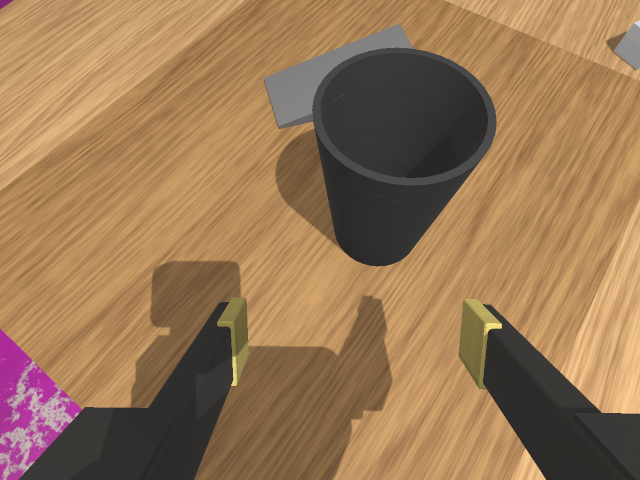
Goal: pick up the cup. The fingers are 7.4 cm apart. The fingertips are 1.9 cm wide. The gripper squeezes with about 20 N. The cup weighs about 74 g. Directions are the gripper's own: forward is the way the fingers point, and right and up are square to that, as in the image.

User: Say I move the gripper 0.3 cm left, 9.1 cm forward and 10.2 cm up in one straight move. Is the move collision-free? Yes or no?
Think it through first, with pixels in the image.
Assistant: Path of the gripper's tip: (353, 327) to (340, 63)
Height above the table: 9.5 cm to 9.1 cm
After 4.9 cm, a finger hits the cup at (443, 183).
Answer: No

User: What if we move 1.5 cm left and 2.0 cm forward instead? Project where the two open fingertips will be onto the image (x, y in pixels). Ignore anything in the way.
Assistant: (220, 304) and (406, 305)

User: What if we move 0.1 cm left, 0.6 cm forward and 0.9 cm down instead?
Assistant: (247, 343) and (449, 344)

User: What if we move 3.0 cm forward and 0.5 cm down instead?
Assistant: (261, 306) and (436, 308)

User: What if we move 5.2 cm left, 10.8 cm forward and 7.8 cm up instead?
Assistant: (186, 115) and (316, 115)

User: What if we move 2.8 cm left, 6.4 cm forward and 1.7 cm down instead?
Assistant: (218, 303) and (362, 304)

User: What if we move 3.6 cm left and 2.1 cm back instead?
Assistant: (116, 355) and (362, 358)

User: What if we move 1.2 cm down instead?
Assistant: (249, 356) and (457, 358)
